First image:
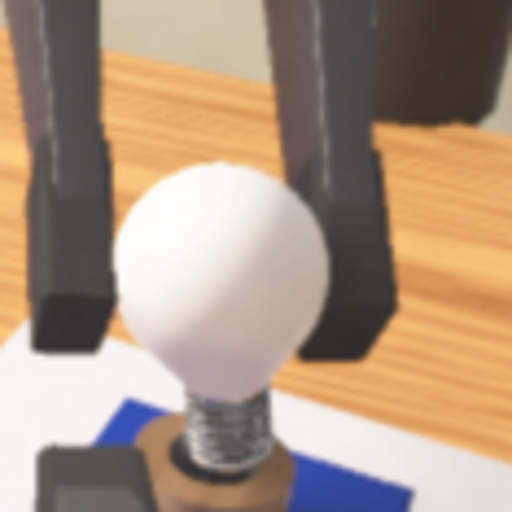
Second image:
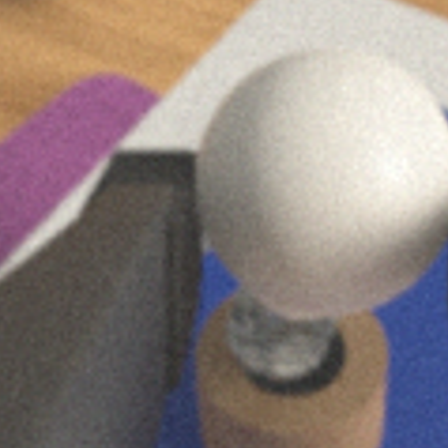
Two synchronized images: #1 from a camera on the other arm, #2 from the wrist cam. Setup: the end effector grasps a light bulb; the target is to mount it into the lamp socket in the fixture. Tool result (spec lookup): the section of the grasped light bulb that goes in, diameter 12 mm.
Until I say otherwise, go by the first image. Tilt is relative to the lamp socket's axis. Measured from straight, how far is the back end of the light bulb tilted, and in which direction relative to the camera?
2°, toward the camera

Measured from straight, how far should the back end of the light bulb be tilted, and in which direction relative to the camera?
2°, away from the camera

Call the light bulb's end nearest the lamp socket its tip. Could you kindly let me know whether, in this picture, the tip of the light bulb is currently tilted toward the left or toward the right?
The tip is tilted toward the right.

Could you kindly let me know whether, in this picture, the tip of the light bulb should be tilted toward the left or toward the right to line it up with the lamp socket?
The tip should be tilted toward the left.

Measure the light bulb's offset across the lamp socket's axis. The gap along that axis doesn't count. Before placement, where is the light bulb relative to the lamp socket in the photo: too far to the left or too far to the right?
It's too far to the right.
